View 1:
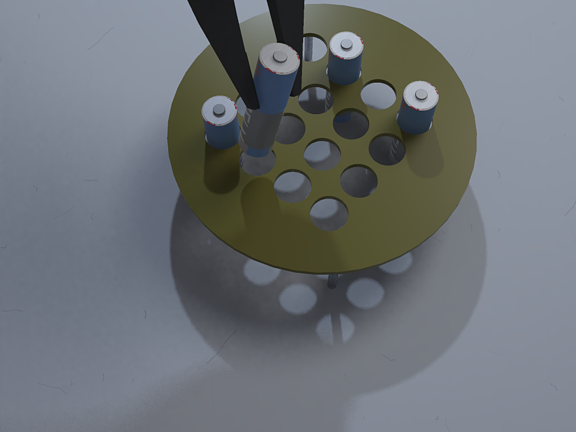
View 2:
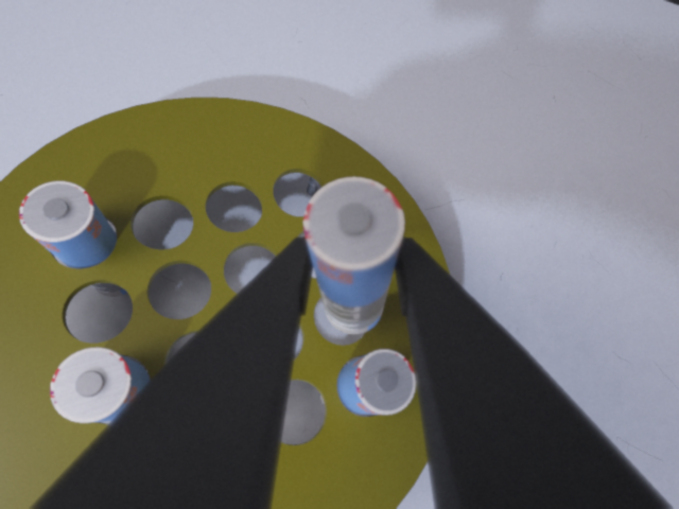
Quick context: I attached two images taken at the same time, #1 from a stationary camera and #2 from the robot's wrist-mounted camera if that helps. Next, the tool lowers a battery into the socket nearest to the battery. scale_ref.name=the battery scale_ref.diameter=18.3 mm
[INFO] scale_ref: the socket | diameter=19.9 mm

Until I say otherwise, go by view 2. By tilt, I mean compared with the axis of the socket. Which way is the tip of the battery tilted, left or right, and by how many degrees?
Right, 13 degrees

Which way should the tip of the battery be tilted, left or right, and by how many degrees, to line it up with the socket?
Left, 13 degrees

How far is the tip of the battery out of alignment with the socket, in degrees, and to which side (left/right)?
13 degrees, right
